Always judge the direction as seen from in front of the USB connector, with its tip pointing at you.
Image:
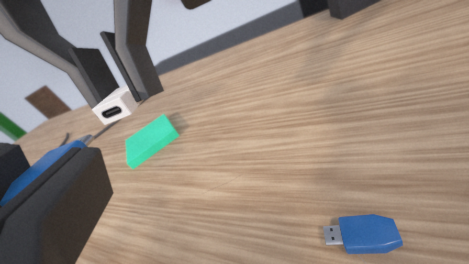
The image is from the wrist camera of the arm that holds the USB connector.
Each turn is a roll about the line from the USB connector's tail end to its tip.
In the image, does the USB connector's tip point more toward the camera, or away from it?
Away

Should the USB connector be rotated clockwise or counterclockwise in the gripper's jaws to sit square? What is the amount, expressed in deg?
Counterclockwise, 25°
